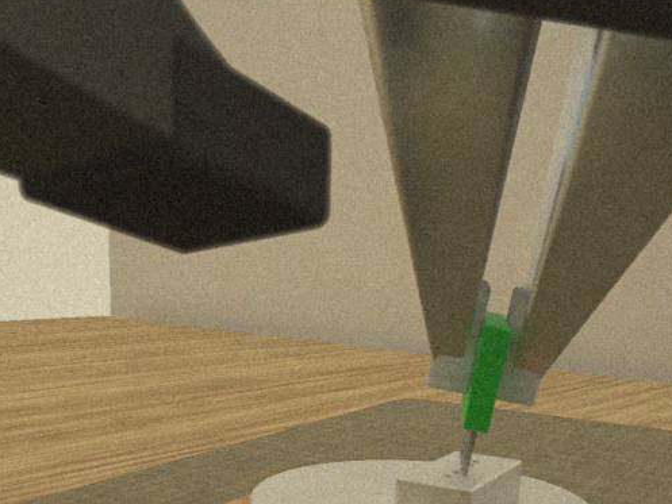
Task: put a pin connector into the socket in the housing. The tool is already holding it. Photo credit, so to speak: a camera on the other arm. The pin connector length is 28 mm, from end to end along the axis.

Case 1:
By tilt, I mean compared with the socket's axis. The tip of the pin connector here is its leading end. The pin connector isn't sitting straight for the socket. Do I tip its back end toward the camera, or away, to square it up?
Away
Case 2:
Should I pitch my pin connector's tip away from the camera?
No.
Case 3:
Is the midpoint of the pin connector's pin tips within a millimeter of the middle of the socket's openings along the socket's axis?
yes
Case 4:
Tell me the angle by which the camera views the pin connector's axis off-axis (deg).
74
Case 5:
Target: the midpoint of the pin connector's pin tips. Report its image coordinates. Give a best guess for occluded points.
(462, 464)
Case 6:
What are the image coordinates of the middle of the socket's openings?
(462, 468)
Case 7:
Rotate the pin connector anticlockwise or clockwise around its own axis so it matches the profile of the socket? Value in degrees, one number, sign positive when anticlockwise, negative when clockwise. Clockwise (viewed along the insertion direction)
-23
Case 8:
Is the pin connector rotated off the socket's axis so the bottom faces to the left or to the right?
left
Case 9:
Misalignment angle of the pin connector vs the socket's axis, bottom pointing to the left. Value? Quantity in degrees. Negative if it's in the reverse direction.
8
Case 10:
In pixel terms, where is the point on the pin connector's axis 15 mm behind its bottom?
(480, 389)
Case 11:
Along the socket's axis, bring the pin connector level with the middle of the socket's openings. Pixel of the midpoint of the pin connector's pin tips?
(462, 468)
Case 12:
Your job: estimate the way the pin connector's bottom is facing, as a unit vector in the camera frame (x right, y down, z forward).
[-0.16, 0.93, 0.34]
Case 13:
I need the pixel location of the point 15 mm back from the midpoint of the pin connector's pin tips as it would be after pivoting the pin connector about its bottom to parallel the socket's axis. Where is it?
(468, 386)
